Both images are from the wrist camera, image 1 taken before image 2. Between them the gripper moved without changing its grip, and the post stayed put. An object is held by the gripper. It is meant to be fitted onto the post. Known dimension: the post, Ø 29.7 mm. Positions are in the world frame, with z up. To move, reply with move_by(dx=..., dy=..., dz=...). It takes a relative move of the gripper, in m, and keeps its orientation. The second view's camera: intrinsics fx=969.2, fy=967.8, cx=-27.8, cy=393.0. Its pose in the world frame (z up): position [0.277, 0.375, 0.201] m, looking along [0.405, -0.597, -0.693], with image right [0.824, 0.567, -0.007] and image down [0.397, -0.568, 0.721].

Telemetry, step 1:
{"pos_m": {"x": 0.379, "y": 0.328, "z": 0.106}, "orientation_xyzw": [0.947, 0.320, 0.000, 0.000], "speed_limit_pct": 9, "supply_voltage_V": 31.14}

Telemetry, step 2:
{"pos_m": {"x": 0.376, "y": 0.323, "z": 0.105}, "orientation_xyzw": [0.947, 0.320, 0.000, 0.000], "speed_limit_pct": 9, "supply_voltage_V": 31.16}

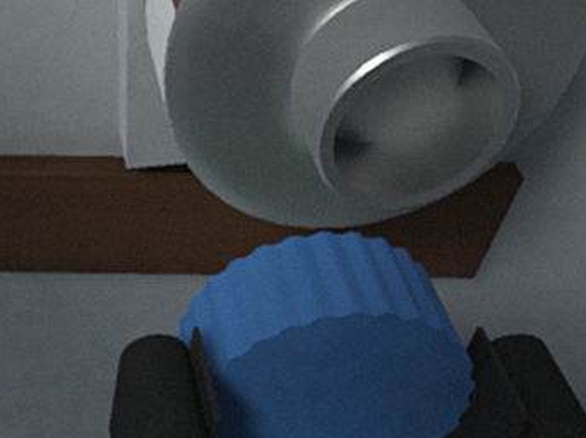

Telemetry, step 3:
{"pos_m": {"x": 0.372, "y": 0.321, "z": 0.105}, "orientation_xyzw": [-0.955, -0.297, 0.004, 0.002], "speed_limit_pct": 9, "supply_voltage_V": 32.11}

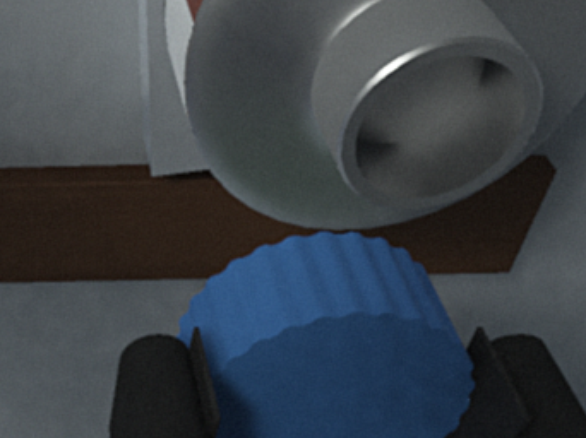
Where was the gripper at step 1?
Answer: {"x": 0.379, "y": 0.328, "z": 0.106}
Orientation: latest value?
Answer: [-0.955, -0.297, 0.004, 0.002]
